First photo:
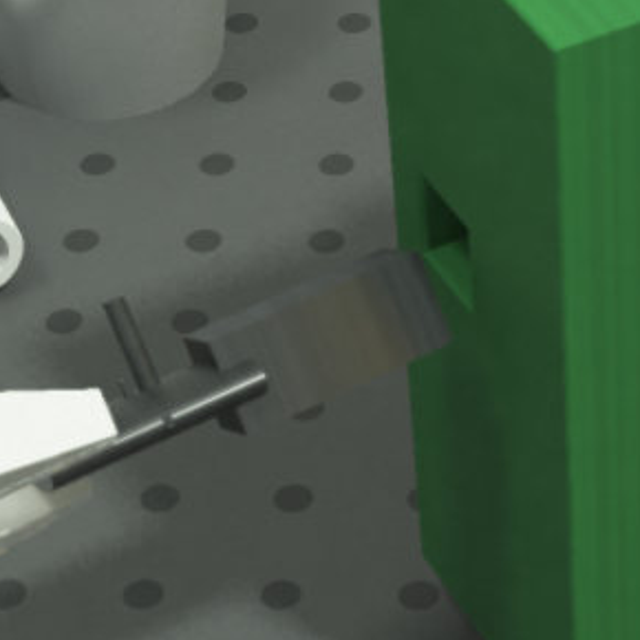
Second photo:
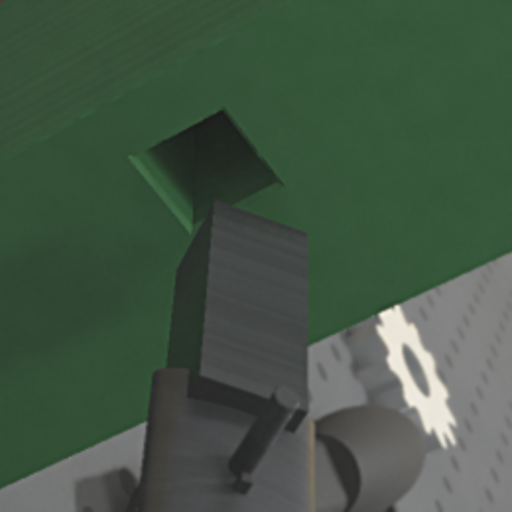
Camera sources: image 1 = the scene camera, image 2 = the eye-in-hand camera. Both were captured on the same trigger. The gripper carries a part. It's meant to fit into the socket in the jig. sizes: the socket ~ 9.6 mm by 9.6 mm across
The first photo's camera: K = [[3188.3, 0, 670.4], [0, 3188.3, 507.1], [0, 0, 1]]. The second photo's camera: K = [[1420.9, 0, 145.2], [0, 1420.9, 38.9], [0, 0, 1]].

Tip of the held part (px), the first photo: (420, 293)
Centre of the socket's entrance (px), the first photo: (444, 241)
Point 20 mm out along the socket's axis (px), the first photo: (249, 312)
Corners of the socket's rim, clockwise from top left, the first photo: (418, 173), (466, 230), (470, 309), (424, 252)
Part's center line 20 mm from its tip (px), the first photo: (225, 381)
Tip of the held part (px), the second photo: (241, 248)
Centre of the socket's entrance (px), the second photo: (206, 172)
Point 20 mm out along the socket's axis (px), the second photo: (204, 316)
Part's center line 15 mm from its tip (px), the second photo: (234, 371)
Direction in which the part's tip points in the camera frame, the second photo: [0.09, -0.55, 0.83]
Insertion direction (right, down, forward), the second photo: [0.05, -0.50, 0.86]
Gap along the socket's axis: 5 mm
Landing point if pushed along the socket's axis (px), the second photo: (240, 212)
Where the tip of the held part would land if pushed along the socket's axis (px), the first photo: (472, 274)
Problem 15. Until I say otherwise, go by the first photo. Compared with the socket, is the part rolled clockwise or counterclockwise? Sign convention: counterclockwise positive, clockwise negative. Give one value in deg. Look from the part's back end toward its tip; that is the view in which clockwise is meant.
34
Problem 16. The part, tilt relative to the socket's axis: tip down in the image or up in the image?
Up
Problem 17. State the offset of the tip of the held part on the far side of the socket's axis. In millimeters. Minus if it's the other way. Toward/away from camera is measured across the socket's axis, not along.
-4
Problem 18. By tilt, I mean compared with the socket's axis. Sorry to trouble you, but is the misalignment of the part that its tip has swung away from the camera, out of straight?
No
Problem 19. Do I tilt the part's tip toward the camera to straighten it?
No.
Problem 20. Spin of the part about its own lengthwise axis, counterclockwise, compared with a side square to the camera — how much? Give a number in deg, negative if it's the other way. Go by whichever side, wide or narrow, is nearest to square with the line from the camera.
-10
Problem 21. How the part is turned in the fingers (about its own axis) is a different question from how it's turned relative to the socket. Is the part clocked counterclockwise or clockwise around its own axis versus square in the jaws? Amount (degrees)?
24° clockwise
